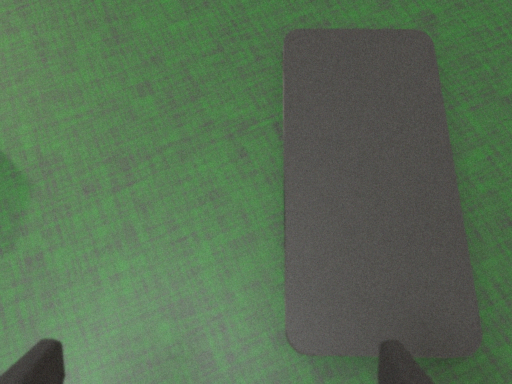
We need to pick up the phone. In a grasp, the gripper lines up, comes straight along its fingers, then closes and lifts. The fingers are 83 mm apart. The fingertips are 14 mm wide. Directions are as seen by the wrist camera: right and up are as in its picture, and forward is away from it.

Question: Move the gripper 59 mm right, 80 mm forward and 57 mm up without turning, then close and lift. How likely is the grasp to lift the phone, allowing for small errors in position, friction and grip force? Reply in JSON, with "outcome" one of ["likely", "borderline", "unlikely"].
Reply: {"outcome": "likely"}

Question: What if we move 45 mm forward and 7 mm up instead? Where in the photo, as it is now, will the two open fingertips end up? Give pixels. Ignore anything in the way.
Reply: (116, 293) and (344, 294)

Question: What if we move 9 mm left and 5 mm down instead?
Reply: (28, 379) and (342, 381)

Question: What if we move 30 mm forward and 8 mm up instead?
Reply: (101, 302) and (353, 303)

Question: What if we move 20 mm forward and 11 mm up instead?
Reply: (91, 300) and (360, 301)

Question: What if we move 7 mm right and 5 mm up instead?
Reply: (88, 339) and (403, 340)

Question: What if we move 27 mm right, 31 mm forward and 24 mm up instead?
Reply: (184, 252) and (433, 252)
